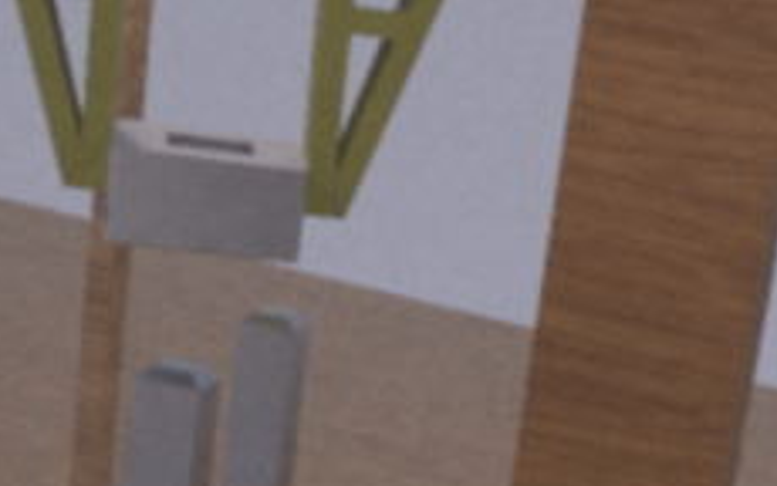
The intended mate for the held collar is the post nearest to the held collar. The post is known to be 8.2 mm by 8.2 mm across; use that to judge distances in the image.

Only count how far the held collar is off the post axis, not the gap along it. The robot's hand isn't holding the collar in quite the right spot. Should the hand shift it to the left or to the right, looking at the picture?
It should shift it to the left.

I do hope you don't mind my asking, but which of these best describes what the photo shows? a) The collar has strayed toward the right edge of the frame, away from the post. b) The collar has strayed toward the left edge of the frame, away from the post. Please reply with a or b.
a

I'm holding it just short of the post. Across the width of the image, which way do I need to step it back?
To the left.
